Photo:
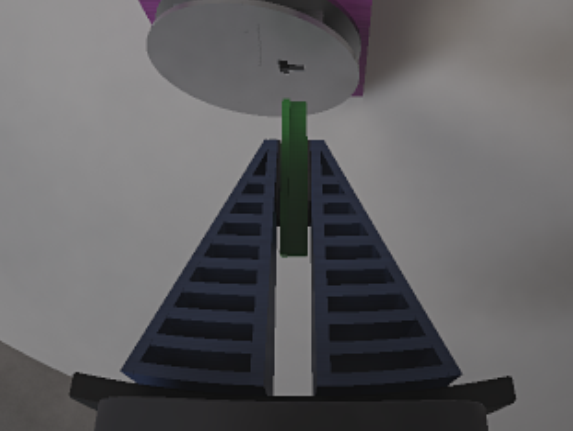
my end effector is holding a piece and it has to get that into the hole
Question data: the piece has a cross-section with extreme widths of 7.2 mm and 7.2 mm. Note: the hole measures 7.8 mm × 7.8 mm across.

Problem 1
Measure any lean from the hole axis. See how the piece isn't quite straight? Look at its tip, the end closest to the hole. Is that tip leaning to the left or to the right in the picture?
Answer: Left
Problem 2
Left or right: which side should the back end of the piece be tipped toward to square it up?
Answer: Left
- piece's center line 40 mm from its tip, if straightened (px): (276, 237)
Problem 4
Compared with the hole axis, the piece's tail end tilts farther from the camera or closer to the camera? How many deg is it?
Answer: closer, 1°
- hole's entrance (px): (291, 67)
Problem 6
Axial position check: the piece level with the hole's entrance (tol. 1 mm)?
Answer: no
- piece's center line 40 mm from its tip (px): (293, 238)
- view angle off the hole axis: 60°
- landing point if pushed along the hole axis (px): (299, 71)
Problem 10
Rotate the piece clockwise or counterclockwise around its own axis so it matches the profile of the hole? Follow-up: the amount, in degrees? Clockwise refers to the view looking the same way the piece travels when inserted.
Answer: Can't tell exactly from this view: probably between 27° clockwise and 9° counterclockwise. I'd look again from closer, or from another side.
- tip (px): (294, 103)
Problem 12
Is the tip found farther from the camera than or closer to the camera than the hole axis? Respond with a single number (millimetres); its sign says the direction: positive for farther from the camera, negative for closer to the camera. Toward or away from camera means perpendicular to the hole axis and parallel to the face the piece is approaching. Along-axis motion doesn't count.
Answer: 1
